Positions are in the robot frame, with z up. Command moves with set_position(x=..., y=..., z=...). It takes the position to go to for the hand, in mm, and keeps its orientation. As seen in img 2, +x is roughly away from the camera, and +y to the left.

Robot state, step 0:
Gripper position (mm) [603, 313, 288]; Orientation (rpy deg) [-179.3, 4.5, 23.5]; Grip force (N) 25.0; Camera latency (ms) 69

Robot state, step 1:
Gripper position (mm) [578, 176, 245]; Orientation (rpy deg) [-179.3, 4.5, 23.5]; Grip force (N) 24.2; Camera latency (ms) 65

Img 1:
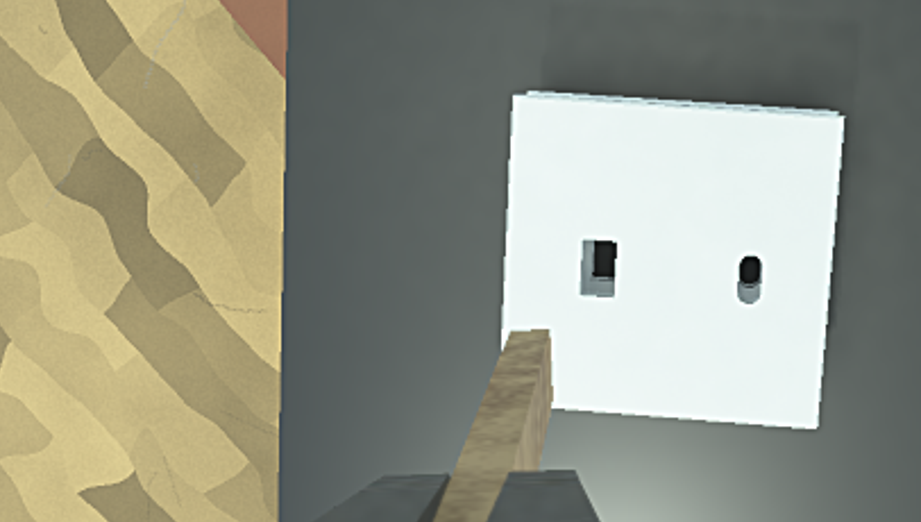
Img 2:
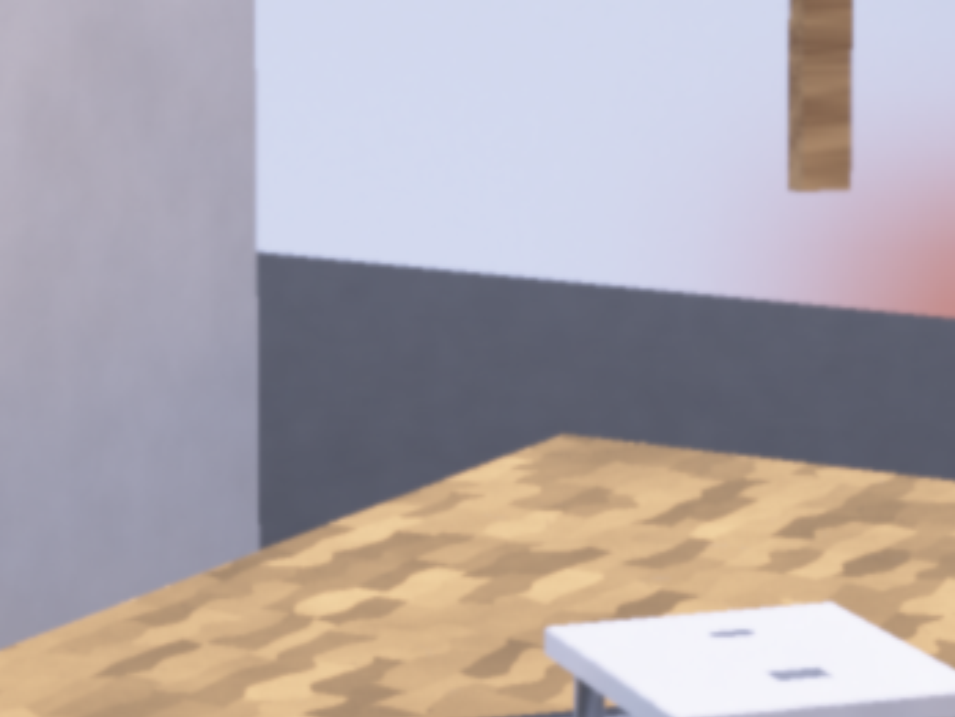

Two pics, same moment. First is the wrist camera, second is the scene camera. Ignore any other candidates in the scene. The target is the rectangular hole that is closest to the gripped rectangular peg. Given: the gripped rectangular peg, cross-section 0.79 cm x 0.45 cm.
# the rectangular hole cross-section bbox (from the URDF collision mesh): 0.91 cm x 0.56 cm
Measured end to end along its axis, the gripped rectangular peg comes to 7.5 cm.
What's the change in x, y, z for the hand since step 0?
[-25, -137, -43]
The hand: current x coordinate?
578
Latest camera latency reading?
65 ms
